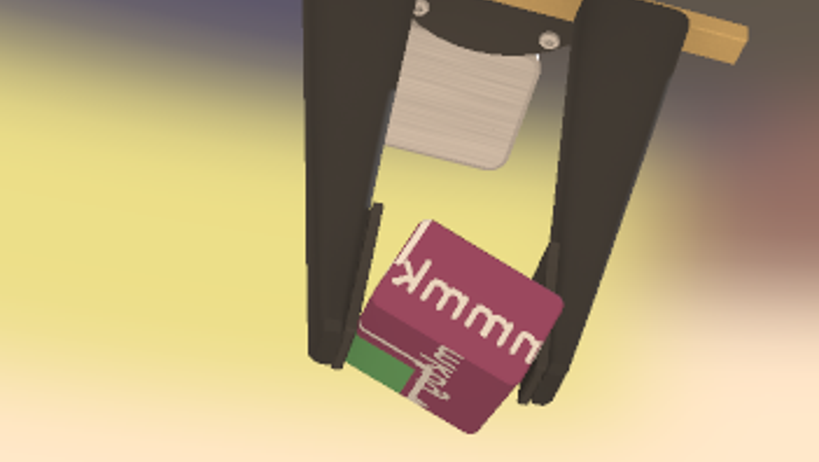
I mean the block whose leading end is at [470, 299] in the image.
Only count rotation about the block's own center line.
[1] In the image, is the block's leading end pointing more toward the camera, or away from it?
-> Toward

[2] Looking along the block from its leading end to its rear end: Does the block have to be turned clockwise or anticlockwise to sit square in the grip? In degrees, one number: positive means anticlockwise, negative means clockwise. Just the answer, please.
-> +20

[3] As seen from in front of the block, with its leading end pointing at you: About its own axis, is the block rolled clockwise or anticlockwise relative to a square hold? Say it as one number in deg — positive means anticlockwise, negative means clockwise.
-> -20
